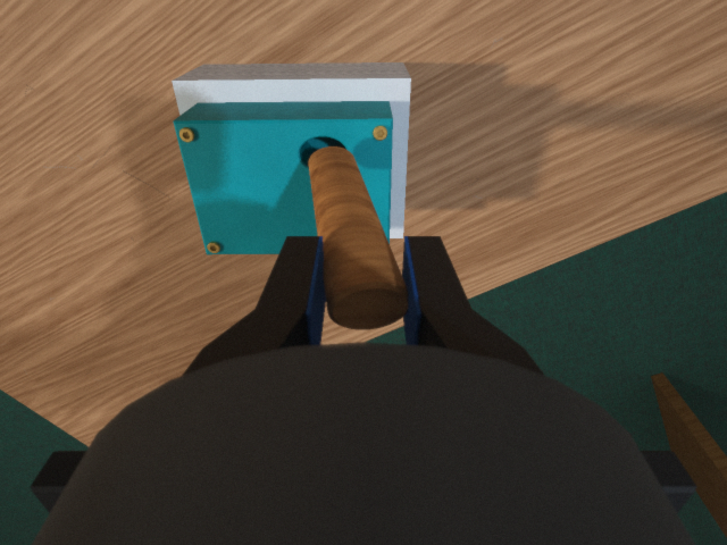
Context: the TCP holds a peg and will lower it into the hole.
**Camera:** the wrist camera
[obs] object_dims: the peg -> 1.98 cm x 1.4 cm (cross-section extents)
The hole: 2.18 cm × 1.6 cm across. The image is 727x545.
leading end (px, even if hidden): (331, 162)
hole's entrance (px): (323, 154)
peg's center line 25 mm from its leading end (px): (337, 184)
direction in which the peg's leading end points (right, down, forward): [-0.15, -0.55, 0.82]
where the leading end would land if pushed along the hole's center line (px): (333, 152)
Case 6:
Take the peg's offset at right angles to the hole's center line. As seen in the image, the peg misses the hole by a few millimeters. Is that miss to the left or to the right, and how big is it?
To the right, 4.1 mm
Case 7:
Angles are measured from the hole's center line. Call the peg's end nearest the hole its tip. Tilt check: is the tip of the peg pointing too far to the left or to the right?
left
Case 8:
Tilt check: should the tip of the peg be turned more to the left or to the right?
right
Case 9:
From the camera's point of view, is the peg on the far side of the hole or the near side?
The near side
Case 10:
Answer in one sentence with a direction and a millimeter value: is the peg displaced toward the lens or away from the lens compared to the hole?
It is displaced 2.2 mm toward the lens.
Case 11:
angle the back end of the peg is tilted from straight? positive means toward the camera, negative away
+3°
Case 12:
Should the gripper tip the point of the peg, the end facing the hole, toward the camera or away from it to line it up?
Toward the camera
